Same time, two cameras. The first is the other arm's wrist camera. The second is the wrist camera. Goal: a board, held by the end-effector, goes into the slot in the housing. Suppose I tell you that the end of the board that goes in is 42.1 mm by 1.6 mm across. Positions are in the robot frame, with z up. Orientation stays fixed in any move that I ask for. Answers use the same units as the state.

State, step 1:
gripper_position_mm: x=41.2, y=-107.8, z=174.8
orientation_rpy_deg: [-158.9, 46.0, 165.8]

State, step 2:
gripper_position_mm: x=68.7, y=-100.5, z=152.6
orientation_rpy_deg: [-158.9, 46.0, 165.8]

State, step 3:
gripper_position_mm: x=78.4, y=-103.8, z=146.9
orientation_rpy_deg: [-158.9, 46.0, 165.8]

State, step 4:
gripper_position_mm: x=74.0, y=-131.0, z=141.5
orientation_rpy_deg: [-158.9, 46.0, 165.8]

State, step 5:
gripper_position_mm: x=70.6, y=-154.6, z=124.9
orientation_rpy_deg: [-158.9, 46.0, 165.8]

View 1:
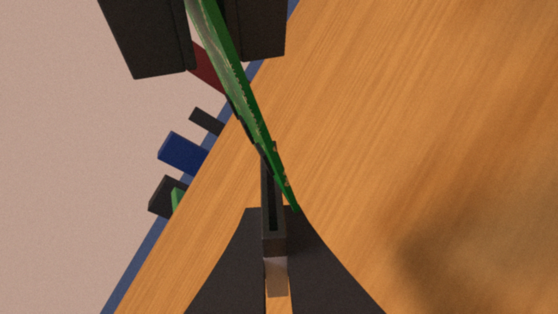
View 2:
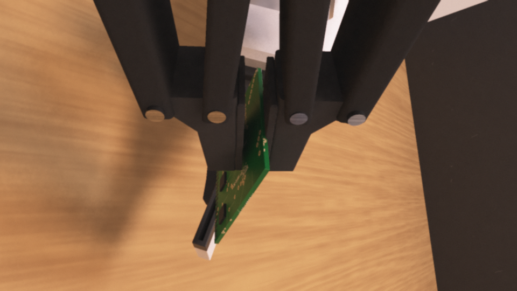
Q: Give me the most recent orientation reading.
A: [-158.9, 46.0, 165.8]
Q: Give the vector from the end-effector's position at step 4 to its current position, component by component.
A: x=-3.4, y=-23.6, z=-16.6
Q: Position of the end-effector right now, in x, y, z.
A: x=70.6, y=-154.6, z=124.9
